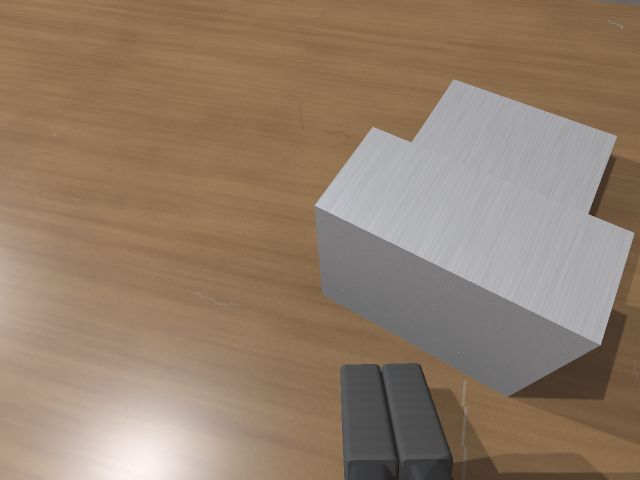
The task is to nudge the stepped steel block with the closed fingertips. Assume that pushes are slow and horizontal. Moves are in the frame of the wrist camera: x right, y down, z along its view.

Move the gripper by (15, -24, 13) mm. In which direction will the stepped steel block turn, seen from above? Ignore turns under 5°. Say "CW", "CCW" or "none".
none
